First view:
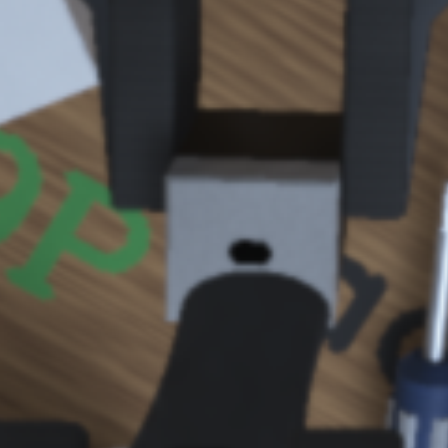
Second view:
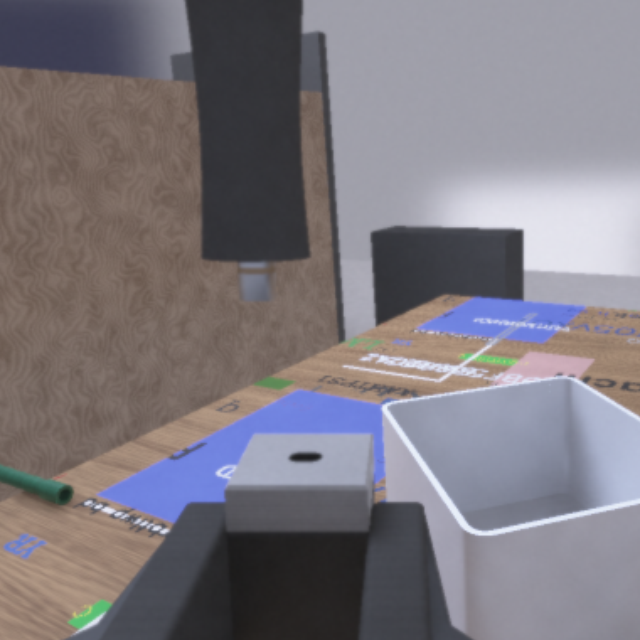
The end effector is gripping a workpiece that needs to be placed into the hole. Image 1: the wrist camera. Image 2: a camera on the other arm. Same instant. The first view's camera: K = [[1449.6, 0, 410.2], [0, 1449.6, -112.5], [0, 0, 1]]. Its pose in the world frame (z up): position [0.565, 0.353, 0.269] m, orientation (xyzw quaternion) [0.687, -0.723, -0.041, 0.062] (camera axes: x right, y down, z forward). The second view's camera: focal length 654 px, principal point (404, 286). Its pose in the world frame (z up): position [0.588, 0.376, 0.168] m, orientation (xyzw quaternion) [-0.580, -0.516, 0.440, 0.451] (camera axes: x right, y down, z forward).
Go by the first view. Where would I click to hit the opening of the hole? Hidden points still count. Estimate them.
(250, 252)
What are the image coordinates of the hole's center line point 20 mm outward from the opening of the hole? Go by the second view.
(300, 308)
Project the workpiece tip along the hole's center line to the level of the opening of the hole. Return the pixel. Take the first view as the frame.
(288, 191)
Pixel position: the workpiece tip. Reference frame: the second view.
(258, 299)
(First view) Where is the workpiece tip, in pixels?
(262, 286)
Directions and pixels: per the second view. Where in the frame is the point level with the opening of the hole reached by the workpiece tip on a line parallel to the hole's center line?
(266, 482)
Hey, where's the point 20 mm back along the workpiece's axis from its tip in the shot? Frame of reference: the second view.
(249, 118)
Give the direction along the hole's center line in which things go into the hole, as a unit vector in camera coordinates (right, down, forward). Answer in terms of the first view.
[0.01, -0.15, 0.99]
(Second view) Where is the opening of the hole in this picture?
(305, 457)
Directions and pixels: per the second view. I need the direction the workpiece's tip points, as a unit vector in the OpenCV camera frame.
[0.00, 0.98, 0.20]
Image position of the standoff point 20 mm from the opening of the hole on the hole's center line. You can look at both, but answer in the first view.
(222, 343)
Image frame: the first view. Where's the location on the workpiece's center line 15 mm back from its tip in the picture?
(240, 370)
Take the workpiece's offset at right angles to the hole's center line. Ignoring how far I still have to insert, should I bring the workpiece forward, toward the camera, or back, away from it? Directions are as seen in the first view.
I should bring it back.
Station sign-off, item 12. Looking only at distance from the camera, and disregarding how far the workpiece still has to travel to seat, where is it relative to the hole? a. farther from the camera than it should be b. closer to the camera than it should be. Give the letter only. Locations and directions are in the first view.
b
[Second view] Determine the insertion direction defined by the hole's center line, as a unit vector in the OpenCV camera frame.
[0.00, 0.98, 0.20]
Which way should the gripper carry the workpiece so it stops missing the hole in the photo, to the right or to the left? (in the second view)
It should carry it to the right.
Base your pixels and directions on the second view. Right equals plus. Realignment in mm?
4.9 mm
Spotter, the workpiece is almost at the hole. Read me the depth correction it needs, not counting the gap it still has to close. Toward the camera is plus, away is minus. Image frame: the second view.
-5.7 mm
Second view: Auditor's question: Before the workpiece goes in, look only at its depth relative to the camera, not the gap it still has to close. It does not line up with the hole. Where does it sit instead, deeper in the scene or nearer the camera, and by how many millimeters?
Nearer the camera, 5.7 mm
